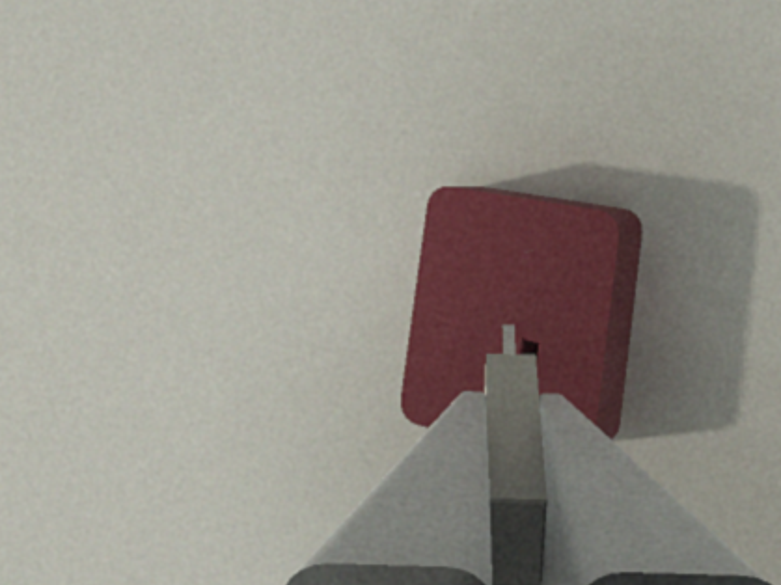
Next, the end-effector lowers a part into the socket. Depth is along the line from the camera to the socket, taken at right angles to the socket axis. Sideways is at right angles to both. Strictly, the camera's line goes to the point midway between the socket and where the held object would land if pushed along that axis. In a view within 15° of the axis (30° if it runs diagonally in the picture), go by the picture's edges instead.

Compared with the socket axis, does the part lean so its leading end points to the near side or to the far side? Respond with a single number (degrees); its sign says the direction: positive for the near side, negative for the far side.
-10.1
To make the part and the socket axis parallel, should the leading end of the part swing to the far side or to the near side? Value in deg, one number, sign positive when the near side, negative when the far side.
10.1
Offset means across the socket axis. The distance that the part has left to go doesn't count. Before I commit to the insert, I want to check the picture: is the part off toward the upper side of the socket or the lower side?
It's off toward the upper side in the picture.
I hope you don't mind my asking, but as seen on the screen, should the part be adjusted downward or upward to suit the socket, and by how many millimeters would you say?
Downward, 3.6 mm
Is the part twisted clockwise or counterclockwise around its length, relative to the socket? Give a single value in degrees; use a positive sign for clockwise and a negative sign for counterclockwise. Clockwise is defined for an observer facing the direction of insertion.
-1.1
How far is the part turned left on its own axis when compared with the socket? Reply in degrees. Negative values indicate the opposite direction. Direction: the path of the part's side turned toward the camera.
1.1
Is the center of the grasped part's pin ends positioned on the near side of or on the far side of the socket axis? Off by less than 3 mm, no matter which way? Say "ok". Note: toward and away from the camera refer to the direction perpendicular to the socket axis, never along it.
Near side
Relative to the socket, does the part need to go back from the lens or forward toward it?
Back from the lens, 4.3 mm.
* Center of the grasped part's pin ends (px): (507, 346)
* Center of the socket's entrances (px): (527, 366)
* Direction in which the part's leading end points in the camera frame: [0.00, -0.27, 0.96]
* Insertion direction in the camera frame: [0.38, 0.14, 0.92]
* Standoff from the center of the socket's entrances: 14.8 mm
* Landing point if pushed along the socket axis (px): (543, 332)
